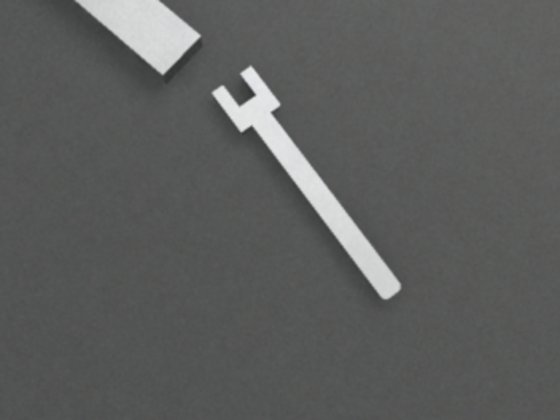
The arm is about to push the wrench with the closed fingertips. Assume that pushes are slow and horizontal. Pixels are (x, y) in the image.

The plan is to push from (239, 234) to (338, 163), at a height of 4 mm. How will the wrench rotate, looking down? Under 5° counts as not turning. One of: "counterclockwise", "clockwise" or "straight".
counterclockwise
